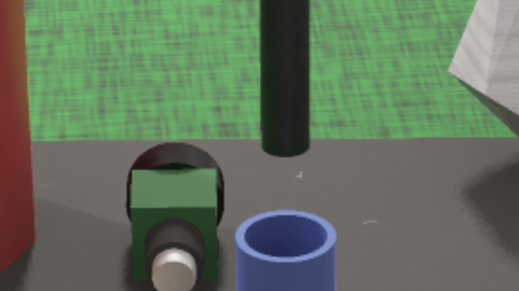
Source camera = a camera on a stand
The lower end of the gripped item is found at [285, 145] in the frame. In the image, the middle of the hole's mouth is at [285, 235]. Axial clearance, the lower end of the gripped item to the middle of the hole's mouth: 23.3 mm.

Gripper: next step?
It's lined up and straight, so guide it straight in.
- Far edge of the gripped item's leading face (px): [285, 133]
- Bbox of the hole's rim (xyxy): [244, 214, 327, 257]
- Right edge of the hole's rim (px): [327, 235]
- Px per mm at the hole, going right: 4.7
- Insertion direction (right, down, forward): [-0.02, 0.86, 0.51]
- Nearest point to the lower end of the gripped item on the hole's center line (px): [285, 141]
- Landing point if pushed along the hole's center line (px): [286, 239]
